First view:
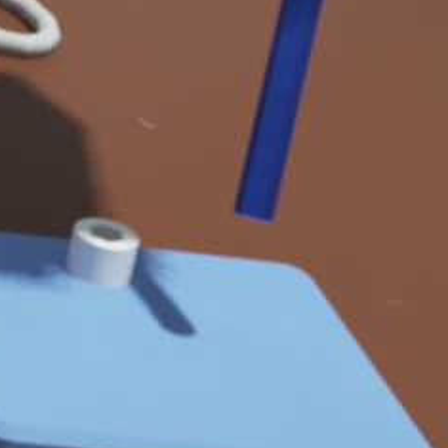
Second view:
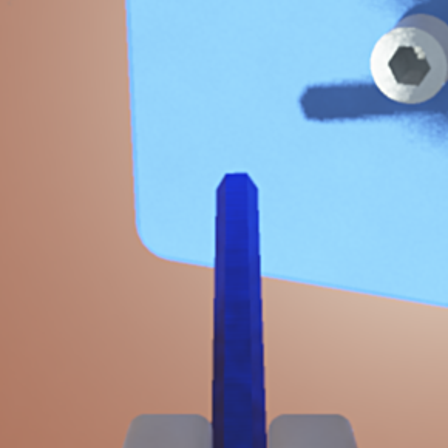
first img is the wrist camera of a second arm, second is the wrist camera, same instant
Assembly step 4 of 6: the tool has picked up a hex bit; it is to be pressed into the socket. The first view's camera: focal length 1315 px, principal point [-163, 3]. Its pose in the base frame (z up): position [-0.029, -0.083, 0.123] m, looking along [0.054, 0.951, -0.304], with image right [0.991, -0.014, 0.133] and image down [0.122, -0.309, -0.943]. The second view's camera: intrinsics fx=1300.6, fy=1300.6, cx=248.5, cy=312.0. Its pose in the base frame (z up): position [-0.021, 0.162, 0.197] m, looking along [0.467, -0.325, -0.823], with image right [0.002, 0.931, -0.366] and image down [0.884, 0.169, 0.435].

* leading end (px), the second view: [236, 187]
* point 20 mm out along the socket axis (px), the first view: [130, 126]
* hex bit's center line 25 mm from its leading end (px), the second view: [237, 287]
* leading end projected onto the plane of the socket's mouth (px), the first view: [230, 305]
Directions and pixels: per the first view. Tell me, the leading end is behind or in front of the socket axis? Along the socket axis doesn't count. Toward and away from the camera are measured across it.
in front
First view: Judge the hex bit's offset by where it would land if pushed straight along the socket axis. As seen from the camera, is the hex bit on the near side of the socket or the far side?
near
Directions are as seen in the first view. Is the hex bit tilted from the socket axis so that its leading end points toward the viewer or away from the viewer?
toward
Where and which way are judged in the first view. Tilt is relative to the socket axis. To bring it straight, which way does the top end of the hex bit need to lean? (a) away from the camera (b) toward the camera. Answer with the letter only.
b
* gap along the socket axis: 15.3 mm
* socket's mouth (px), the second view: [408, 65]
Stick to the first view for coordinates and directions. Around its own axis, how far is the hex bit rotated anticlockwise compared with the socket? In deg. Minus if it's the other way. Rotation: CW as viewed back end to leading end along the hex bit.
0
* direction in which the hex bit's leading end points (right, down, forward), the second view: [-0.01, -0.58, 0.82]
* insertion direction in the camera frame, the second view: [0.37, -0.43, 0.82]
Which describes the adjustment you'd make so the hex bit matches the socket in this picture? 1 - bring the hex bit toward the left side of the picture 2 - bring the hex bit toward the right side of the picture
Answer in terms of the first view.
1
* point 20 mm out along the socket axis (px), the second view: [367, 109]
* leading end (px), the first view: [252, 218]
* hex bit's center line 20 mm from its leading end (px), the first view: [281, 91]
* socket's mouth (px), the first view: [106, 233]
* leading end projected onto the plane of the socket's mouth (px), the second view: [274, 151]
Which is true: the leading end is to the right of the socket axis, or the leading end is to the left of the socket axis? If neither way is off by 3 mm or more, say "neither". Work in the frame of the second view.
left
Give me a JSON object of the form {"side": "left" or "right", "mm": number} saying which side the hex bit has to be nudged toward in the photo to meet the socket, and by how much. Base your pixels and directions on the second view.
{"side": "right", "mm": 19.9}
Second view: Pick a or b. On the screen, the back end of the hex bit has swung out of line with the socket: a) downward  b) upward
a
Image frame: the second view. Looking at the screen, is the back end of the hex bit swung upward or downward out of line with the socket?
downward
